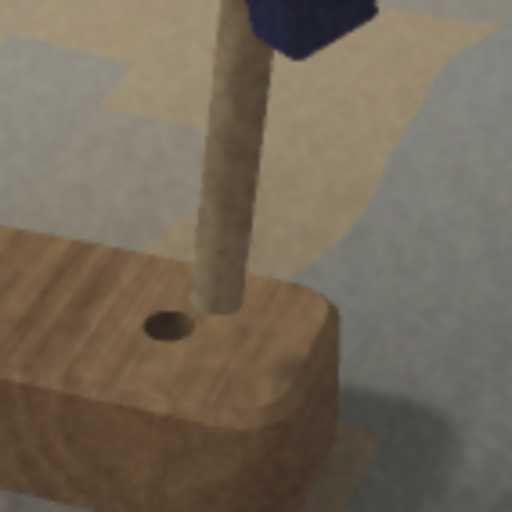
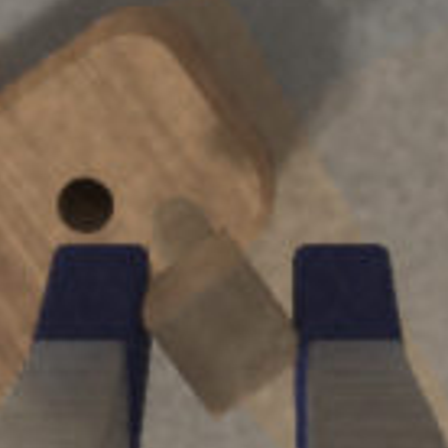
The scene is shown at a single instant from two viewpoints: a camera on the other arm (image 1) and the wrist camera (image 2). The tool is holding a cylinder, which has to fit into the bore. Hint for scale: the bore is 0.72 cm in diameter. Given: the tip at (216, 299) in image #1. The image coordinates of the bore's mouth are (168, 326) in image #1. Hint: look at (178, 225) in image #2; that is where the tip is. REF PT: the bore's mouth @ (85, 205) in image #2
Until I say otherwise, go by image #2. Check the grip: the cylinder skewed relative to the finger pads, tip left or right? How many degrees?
left, 6 degrees

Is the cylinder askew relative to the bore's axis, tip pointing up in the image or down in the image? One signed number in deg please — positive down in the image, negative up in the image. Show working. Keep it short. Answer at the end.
Tip at (178, 225)
50 mm back along its center line: (212, 302)
If it were straight, that would be at (156, 330)
The difference has a component of 27.4 px up in the image
At about 10.45 px/mm, that's 27.4 / 10.45 = 2.6 mm
Its back end leans asin(2.6 / 50) = 3° that way, so its tip points down in the image
Final answer: 3

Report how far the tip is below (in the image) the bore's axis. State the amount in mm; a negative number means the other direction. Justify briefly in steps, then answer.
Tip at (178, 225), bore at (85, 205)
Gap along the axis ≈ 11.9 mm
Pushed straight in, it lands at (182, 207)
Its miss has a component of 1.6 px down in the image
Scale that way ≈ 7.87 px/mm
Offset = 1.6 / 7.87 = 0.2 mm
Final answer: 0.2

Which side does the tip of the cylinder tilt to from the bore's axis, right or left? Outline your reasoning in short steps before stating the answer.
Tip at (178, 225)
50 mm back along its center line: (212, 302)
If it were straight, that would be at (156, 330)
The difference has a component of 55.5 px right
At about 10.72 px/mm, that's 55.5 / 10.72 = 5.2 mm
Its back end leans asin(5.2 / 50) = 6° that way, so its tip points left
Final answer: left
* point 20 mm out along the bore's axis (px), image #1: (164, 205)
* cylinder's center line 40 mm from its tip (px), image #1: (246, 35)
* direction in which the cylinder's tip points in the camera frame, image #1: [-0.09, 0.73, 0.68]
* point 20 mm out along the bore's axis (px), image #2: (70, 237)
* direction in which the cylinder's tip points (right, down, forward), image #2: [-0.10, -0.10, 0.99]
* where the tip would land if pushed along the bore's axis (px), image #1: (217, 370)
